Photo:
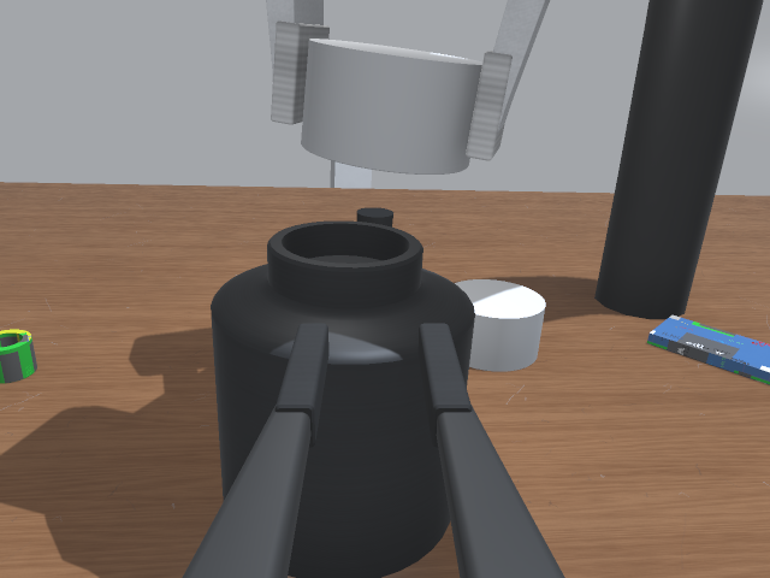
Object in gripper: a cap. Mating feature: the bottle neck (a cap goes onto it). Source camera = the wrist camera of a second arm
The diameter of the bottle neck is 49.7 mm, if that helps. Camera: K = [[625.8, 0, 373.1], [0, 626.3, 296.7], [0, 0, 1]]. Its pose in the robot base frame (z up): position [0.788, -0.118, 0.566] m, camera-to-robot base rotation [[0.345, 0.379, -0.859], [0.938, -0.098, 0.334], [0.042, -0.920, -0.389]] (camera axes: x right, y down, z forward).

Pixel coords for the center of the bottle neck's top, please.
[345, 241]

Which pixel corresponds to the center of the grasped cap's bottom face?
[385, 152]

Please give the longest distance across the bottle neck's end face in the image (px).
150 px

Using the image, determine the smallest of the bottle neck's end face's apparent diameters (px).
46 px

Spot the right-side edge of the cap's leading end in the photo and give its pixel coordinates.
[467, 163]

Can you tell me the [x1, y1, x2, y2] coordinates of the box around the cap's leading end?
[301, 134, 468, 175]

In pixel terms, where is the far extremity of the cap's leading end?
[383, 137]

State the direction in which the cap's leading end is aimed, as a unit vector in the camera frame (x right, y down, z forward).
[-0.13, 0.90, 0.41]

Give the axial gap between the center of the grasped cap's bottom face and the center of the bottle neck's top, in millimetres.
26.0 mm

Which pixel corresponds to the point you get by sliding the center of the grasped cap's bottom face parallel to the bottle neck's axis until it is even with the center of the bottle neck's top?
[381, 229]

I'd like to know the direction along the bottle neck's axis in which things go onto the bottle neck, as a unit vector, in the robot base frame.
[0.00, 0.00, -1.00]

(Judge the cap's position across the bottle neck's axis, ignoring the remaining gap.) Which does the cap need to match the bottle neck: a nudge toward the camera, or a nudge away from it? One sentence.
It needs a nudge toward the camera.

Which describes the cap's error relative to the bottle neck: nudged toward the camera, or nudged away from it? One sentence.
It's nudged away from the camera.

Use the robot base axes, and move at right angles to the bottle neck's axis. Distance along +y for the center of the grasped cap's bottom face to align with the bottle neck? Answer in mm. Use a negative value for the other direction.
-15.7

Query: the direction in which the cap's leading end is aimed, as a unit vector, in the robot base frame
[-0.05, -0.07, -1.00]

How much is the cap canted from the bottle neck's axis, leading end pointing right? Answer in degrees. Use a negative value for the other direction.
-5

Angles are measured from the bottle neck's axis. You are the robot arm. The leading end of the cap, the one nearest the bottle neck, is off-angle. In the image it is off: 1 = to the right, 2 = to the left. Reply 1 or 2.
2

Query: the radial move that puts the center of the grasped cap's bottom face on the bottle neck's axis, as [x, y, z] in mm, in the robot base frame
[9.6, -15.7, 0.0]

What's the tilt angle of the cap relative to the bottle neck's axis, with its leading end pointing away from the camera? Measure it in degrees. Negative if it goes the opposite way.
1
